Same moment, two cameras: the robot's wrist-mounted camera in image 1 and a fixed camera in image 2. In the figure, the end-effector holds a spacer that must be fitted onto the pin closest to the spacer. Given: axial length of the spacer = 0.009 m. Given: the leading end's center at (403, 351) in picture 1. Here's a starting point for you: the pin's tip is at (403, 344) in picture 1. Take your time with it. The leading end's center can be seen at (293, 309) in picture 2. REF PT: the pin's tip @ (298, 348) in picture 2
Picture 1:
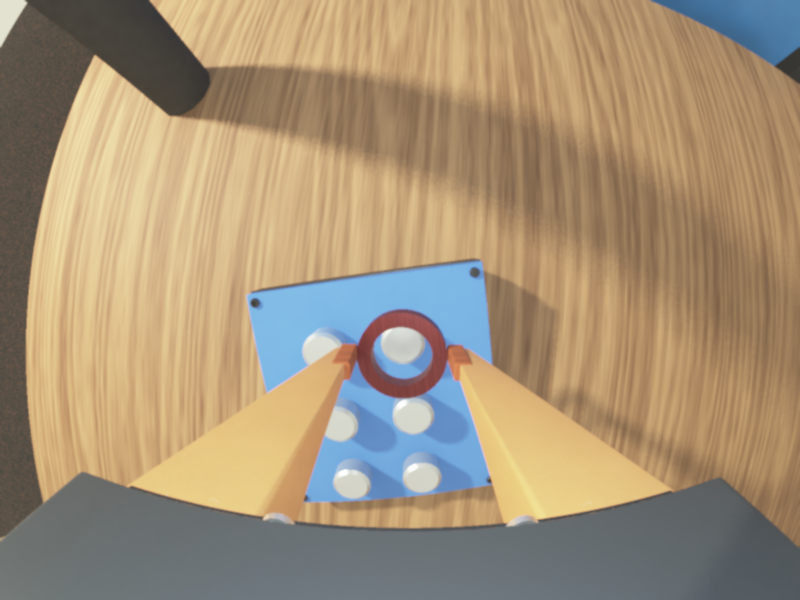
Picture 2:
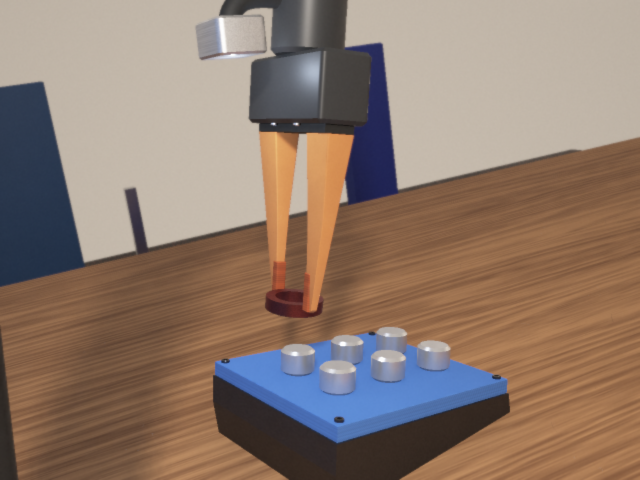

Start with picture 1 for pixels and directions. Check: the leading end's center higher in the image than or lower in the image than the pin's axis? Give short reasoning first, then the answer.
Leading end at (403, 351), pin at (403, 344)
Gap along the axis ≈ 28.6 mm
Pushed straight on, it lands at (403, 336)
Its miss has a component of 7.6 px toward the top of the picture
Scale that way ≈ 1.78 px/mm
Offset = 7.6 / 1.78 = 4.3 mm
=> higher
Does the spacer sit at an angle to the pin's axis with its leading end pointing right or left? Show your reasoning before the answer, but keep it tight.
Leading end at (403, 351)
10 mm back along its center line: (401, 358)
If it were straight, that would be at (403, 357)
The difference has a component of 1.7 px left
At about 2.28 px/mm, that's 1.7 / 2.28 = 0.7 mm
Its back end leans asin(0.7 / 10) = 4° that way, so its leading end points right
=> right
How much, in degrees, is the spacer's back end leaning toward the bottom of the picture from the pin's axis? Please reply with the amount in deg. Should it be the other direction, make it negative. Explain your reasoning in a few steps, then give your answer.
Leading end at (403, 351)
10 mm back along its center line: (401, 358)
If it were straight, that would be at (403, 357)
The difference has a component of 0.6 px toward the bottom of the picture
At about 2.17 px/mm, that's 0.6 / 2.17 = 0.3 mm
Its back end leans asin(0.3 / 10) = 2° that way, so its leading end points toward the top of the picture
=> 2
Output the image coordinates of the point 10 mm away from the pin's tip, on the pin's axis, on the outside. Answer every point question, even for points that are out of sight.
(403, 349)
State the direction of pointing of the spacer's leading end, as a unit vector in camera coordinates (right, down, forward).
[0.09, -0.15, 0.98]
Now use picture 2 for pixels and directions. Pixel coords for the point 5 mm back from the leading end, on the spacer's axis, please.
(294, 302)
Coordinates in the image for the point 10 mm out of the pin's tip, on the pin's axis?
(298, 334)
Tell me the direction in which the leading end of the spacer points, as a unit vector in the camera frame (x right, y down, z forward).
[-0.09, 0.98, 0.20]
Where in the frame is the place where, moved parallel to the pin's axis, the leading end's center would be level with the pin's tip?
(292, 348)
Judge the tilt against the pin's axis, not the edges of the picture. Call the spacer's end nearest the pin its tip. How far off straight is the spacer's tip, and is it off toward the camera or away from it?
3°, away from the camera
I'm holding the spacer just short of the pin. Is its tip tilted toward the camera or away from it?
Away from the camera.
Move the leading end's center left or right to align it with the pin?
right
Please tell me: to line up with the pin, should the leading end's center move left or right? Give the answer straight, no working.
right
